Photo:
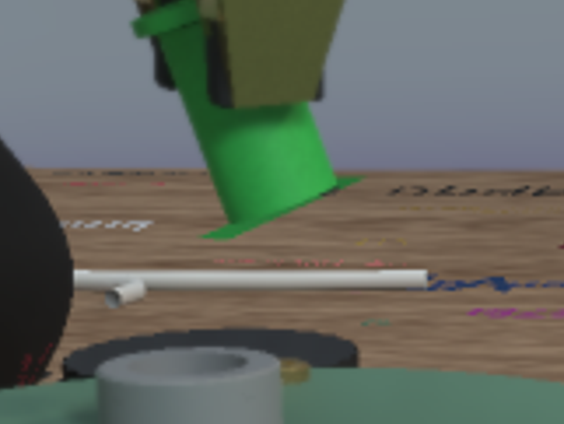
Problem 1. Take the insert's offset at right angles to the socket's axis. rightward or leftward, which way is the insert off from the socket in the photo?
rightward
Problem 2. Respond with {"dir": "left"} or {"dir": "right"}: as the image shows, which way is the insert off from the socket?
{"dir": "right"}
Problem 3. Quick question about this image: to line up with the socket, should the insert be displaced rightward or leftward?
It should be displaced leftward.
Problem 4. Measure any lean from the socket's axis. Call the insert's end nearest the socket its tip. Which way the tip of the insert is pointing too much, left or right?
It points too much to the right.
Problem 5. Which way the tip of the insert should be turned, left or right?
It should be turned to the left.
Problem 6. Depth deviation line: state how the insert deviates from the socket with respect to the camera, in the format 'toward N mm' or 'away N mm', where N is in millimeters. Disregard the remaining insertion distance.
away 8.2 mm
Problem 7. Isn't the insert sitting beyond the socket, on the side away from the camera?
Yes
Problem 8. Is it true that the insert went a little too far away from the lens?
Yes
